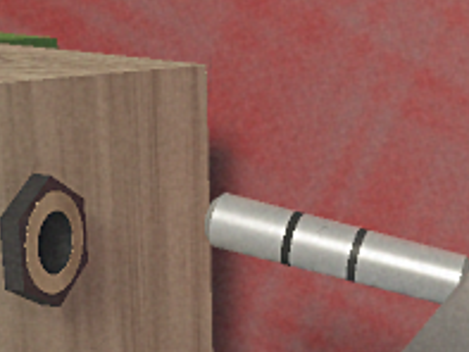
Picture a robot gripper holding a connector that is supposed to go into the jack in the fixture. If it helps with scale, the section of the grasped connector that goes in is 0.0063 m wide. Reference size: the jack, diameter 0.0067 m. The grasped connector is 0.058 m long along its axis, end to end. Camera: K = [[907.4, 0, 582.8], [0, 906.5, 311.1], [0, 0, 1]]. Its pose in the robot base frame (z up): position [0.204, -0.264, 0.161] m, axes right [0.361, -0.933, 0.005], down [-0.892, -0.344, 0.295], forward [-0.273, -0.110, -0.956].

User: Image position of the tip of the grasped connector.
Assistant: [212, 217]
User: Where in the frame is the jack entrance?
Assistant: [55, 242]
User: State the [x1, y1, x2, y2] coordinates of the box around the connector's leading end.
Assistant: [204, 198, 220, 236]
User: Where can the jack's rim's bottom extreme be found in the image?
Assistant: [53, 274]
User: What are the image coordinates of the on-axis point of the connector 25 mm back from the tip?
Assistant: [426, 272]
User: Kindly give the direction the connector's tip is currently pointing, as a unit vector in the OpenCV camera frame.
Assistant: [-0.96, -0.25, -0.09]
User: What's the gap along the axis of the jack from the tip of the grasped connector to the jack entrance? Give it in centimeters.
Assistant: 1.21 cm
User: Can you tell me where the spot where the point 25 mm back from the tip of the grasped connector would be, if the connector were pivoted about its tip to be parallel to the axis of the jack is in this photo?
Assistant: [430, 238]
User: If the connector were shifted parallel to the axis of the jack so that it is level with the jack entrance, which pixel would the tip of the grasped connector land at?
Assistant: [105, 207]
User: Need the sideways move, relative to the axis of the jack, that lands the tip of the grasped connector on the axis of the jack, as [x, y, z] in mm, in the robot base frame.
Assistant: [-1.7, -0.5, 10.5]
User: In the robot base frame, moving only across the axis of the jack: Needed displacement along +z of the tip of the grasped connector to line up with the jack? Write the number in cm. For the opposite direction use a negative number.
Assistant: 1.05
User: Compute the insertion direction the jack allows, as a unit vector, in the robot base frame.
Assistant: [-0.27, 0.96, 0.00]
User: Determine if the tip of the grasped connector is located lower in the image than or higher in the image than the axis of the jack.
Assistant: higher
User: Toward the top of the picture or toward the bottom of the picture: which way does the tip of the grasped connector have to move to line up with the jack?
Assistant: down
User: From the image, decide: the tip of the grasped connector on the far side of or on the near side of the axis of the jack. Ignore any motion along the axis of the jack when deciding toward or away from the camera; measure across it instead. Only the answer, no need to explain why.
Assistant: far side
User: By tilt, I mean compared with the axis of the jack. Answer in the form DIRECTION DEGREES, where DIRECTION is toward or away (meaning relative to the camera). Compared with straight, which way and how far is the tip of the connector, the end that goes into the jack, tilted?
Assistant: toward 3
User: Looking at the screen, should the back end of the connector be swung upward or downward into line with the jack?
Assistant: upward
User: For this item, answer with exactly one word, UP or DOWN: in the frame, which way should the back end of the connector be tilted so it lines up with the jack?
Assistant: UP
